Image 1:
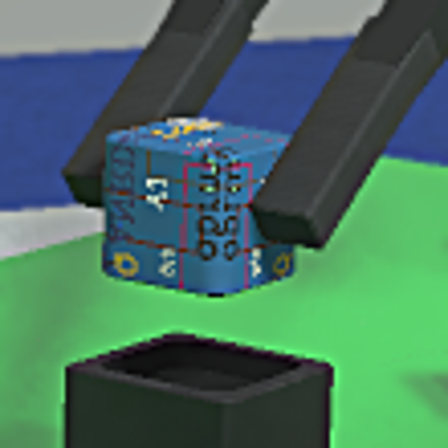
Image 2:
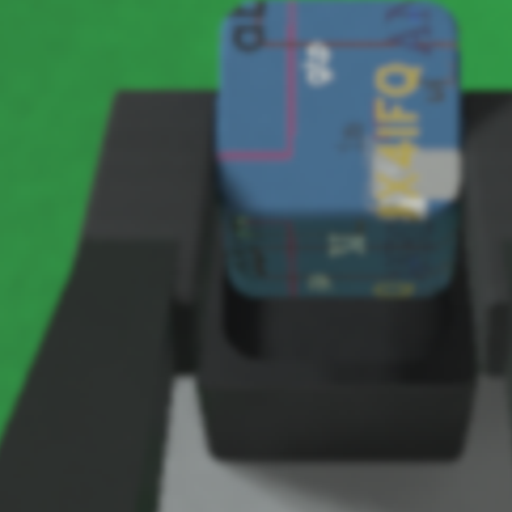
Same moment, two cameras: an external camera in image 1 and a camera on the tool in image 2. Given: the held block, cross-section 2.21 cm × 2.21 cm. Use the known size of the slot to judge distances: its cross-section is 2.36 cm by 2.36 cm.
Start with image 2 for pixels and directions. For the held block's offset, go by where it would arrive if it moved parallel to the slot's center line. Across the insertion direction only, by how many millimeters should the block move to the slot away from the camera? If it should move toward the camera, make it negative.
-0.7 mm
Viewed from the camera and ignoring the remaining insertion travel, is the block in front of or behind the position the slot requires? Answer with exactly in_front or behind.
behind
